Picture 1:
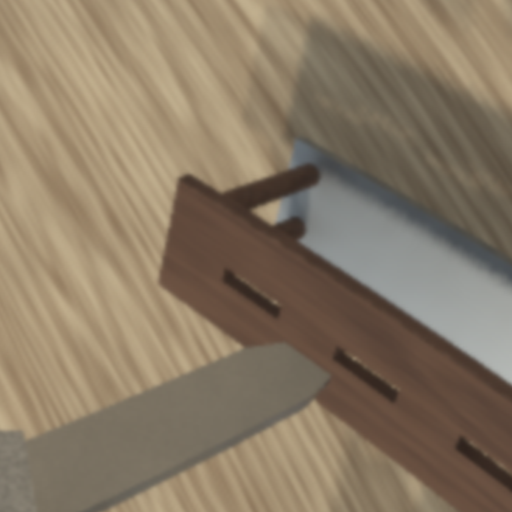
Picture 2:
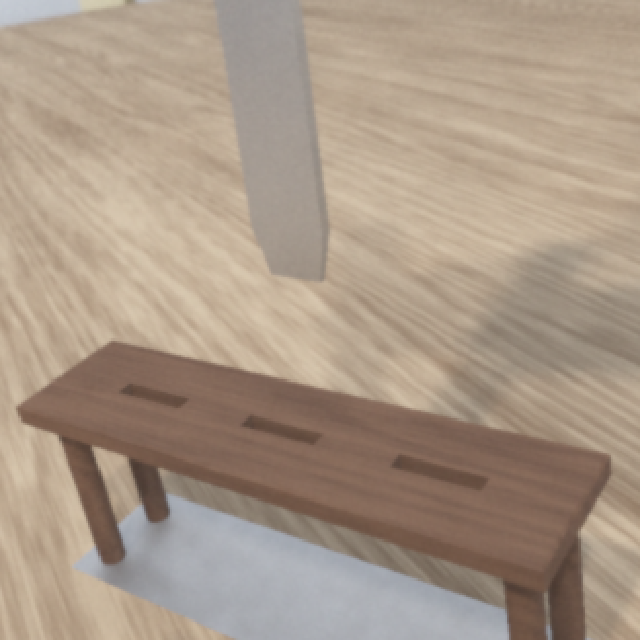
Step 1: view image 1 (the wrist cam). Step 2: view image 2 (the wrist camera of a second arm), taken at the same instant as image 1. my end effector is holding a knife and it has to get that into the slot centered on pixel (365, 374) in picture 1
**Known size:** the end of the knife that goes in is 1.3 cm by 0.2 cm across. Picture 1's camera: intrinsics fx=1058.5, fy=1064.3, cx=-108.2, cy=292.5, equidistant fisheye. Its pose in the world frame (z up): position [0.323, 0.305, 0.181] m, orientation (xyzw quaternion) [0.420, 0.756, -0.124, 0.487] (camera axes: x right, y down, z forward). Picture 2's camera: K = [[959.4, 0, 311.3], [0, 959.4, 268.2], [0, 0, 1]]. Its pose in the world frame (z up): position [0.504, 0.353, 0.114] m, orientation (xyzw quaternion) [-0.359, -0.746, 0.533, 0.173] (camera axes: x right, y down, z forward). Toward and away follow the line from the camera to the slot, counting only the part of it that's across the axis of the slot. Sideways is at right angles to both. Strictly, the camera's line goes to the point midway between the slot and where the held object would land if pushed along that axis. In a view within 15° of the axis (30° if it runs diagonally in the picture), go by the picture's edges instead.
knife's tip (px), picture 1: (307, 361)
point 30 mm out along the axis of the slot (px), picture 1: (250, 441)
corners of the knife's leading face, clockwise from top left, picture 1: (285, 342), (331, 376), (329, 381), (283, 347)
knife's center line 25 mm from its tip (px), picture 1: (196, 415)
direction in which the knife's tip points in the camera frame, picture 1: [0.84, -0.24, 0.49]
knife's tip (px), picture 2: (297, 277)
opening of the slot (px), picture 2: (281, 429)
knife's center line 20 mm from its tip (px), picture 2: (278, 150)
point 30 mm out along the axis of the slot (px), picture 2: (242, 252)
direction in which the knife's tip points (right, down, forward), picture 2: [0.13, 0.91, 0.39]
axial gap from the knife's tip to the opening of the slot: 21 mm
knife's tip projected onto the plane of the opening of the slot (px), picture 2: (319, 391)
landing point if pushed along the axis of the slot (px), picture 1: (383, 319)
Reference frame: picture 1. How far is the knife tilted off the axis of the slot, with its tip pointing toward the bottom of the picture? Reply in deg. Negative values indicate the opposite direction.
1
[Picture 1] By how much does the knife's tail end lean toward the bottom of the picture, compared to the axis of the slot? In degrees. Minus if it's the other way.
-1
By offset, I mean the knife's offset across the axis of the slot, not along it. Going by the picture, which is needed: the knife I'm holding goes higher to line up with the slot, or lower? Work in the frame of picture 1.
lower
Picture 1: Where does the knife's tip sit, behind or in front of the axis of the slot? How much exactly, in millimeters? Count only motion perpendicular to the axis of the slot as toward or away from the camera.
in front, 9 mm
